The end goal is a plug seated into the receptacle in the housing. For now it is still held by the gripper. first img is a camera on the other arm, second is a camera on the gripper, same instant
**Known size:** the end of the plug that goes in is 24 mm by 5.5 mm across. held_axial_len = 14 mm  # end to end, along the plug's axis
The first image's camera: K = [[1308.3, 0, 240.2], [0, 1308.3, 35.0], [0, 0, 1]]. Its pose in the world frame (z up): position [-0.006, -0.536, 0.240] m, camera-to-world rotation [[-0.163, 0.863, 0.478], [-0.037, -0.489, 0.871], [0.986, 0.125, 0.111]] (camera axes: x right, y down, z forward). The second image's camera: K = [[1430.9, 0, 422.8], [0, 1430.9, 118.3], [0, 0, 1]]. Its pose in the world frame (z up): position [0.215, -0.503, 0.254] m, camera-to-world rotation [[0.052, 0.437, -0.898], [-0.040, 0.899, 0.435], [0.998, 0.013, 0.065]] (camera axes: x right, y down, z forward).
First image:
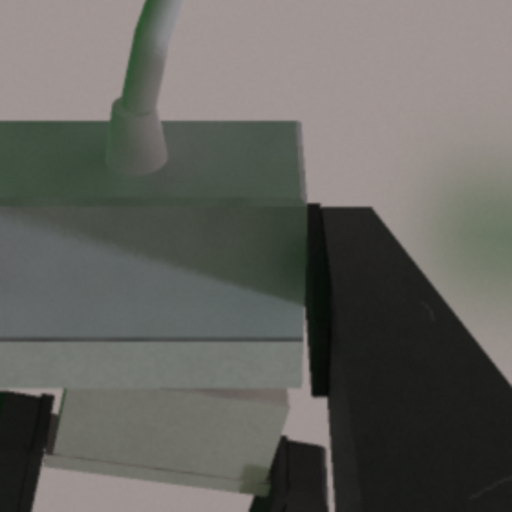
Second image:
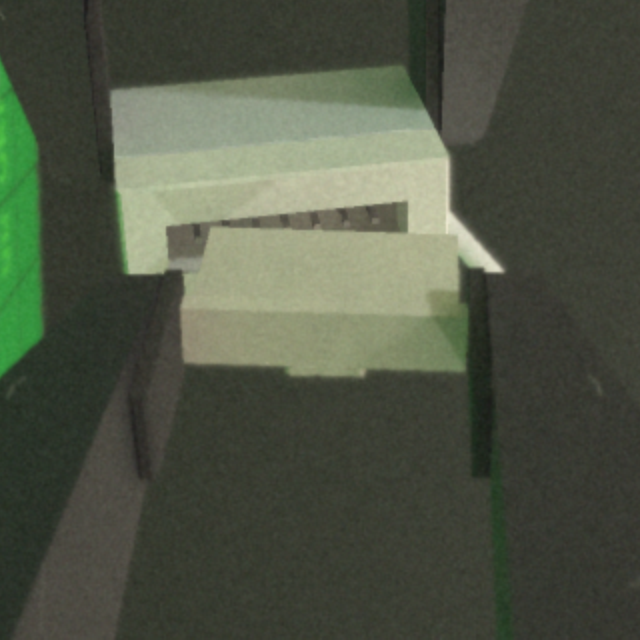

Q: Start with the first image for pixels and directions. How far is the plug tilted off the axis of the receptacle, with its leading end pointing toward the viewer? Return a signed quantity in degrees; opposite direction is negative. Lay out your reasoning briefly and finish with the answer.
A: Leading end at (182, 371)
10 mm back along its center line: (164, 434)
If it were straight, that would be at (184, 437)
The difference has a component of 2.6 px away from the viewer
At about 6.73 px/mm, that's 2.6 / 6.73 = 0.4 mm
Its rear end leans asin(0.4 / 10) = 2° that way, so its leading end points toward the viewer
=> 2
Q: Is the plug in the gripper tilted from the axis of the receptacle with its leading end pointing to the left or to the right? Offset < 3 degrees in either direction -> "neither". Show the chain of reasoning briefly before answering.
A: Leading end at (182, 371)
10 mm back along its center line: (164, 434)
If it were straight, that would be at (184, 437)
The difference has a component of 19.5 px to the left
At about 8.93 px/mm, that's 19.5 / 8.93 = 2.2 mm
Its rear end leans asin(2.2 / 10) = 13° that way, so its leading end points to the right
=> Right
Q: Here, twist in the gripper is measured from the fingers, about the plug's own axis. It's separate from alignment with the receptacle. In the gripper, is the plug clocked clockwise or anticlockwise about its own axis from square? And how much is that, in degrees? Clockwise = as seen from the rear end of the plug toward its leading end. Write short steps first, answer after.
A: Across its leading end, its midline runs from (72, 355) to (289, 386)
Square in the fingers, that would run from (73, 351) to (289, 390)
So it's rolled about 2° clockwise
=> 2 degrees clockwise
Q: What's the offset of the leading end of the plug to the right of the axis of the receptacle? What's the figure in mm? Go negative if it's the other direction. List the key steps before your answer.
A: Leading end at (182, 371), receptacle at (145, 342)
Gap along the axis ≈ 4.0 mm
Pushed straight in, it lands at (181, 343)
Its miss has a component of 36.1 px to the right
Scale that way ≈ 9.37 px/mm
Offset = 36.1 / 9.37 = 3.9 mm
=> 3.9
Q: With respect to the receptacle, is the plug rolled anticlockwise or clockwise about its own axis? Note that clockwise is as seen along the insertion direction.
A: Clockwise
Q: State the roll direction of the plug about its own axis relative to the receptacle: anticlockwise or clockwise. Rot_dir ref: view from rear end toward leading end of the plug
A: Clockwise
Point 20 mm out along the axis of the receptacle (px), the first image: (151, 474)
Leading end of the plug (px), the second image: (334, 252)
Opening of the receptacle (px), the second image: (289, 237)
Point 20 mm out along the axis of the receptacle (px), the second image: (319, 352)
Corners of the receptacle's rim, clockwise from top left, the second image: (165, 226), (407, 200), (407, 249), (169, 275)
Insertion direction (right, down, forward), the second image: [-0.21, -0.43, 0.88]
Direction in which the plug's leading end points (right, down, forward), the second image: [0.01, -0.46, 0.89]
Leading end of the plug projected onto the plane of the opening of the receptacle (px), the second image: (327, 232)
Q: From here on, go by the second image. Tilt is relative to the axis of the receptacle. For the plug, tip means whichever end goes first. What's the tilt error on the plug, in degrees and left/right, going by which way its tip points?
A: 13° right
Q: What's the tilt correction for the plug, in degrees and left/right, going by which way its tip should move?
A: 13° left
